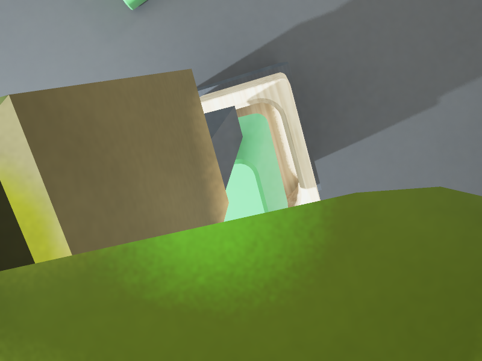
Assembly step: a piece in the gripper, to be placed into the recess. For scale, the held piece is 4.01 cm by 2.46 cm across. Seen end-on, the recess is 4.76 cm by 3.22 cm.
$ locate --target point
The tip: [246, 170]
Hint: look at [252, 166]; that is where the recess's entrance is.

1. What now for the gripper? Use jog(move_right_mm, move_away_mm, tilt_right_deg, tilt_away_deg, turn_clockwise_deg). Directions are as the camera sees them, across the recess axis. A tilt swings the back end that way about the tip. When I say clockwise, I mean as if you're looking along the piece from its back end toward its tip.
jog(2.3, 1.5, 1, -2, -2)
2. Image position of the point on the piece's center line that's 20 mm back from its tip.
[241, 187]
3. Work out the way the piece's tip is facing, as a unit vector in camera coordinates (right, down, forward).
[0.10, -0.32, 0.94]
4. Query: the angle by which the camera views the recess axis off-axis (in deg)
15.4
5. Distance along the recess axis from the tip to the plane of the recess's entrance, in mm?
11.9 mm
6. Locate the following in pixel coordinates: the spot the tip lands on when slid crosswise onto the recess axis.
[251, 175]
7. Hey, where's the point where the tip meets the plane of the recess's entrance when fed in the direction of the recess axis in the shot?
[247, 162]
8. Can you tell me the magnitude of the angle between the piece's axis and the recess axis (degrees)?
2.0
